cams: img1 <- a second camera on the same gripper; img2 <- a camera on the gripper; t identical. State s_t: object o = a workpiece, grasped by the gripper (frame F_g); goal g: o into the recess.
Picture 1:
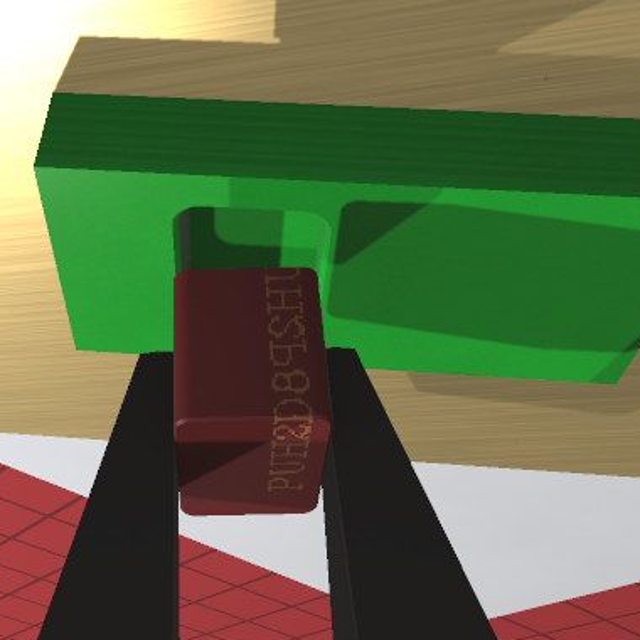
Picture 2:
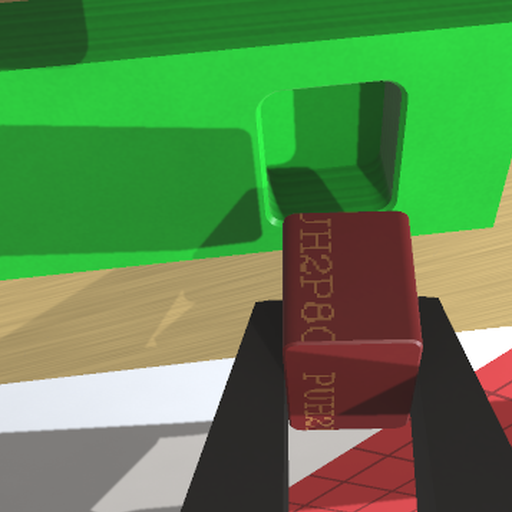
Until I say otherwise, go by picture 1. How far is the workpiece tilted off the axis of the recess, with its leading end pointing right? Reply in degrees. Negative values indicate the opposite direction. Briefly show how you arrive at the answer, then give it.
Leading end at [244, 327]
20 mm back along its center line: [250, 456]
If it were straight, that would be at [233, 456]
The difference has a component of 17.0 px right
At about 8.05 px/mm, that's 17.0 / 8.05 = 2.1 mm
Its back end leans asin(2.1 / 20) = 6° that way, so its leading end points left
Final answer: -6
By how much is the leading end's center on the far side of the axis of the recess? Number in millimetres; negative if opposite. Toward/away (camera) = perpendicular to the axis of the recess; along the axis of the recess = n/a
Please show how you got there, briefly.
Picture 1: leading end at [244, 327], recess at [249, 277]
Picture 2: leading end at [344, 265], recess at [331, 161]
Let g be the gap along the axis, d the offset away from picture 1's camera, and s the offset to the right in picture 1
s ≈ -0.2 mm
In picture 1 it looks 6.7 mm out along the axis: 0.77 g + 0.64 d = 6.7
In picture 2 it looks 15.8 mm out along the axis: 0.71 g - 0.69 d - 0.12 s = 15.8
Solving: g = 14.9 mm, d = -7.5 mm
Final answer: -7.5
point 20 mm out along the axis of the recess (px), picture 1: [240, 388]
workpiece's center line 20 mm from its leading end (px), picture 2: [349, 377]
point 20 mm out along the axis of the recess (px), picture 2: [350, 260]
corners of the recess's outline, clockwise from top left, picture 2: [259, 96], [404, 82], [391, 214], [271, 226]
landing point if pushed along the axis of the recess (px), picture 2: [331, 194]
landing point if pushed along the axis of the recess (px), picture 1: [250, 244]
